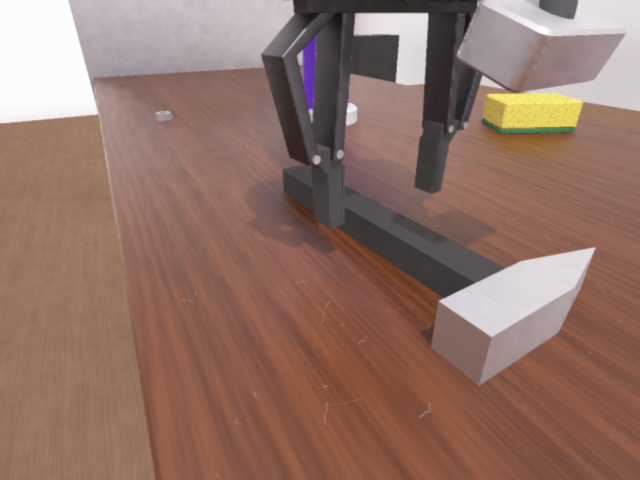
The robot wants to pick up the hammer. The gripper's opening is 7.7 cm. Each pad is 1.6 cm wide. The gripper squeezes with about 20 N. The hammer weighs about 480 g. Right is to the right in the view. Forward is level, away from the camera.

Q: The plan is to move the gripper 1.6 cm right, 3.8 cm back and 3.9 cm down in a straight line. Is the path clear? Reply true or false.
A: false
